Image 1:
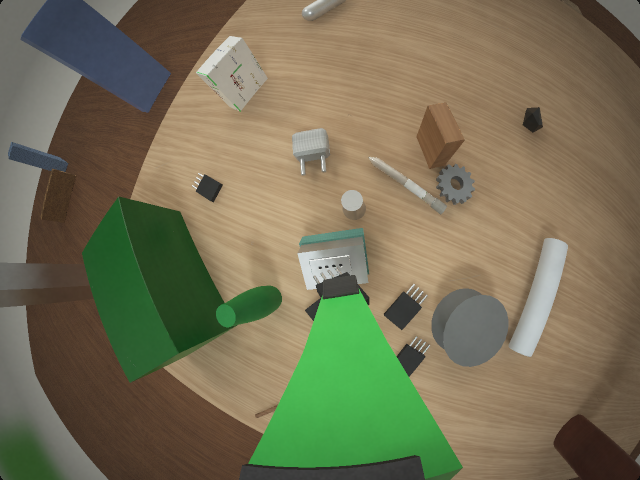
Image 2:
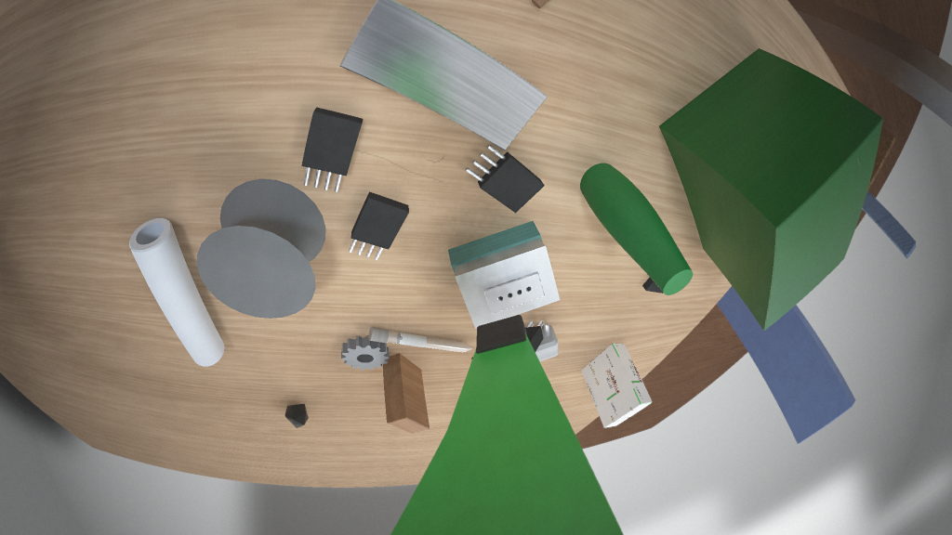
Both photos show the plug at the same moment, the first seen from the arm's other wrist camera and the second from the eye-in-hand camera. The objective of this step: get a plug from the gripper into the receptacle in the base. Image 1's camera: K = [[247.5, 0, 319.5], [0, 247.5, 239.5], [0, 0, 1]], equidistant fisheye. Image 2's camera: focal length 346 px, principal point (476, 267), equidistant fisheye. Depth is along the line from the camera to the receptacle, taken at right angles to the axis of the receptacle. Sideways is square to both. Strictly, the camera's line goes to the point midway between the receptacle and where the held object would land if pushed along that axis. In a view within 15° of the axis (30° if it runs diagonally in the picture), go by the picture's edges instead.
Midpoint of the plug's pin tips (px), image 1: (325, 272)
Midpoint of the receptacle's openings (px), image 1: (330, 266)
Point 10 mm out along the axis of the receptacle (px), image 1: (329, 273)
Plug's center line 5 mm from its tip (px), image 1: (328, 276)
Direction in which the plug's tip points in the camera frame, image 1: [-0.38, -0.44, 0.81]
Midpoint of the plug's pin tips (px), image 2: (527, 324)
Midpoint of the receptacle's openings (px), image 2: (514, 294)
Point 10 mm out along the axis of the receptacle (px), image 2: (518, 302)
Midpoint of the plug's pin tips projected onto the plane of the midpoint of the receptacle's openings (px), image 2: (519, 305)
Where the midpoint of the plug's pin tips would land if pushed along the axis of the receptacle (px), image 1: (327, 258)

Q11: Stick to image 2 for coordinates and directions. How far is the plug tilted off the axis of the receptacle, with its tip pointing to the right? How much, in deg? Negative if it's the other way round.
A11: 26

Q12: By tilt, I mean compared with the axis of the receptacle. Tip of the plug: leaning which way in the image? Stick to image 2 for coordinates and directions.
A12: Right

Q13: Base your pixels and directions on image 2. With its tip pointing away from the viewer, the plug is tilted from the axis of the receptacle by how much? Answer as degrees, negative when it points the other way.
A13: 14

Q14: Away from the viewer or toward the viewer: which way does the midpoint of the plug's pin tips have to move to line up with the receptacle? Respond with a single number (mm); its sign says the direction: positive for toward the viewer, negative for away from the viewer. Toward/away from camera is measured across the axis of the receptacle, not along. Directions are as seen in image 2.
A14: 7.2

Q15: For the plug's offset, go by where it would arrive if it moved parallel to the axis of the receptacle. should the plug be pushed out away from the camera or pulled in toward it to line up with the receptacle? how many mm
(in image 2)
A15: pulled in toward the camera, 7.2 mm
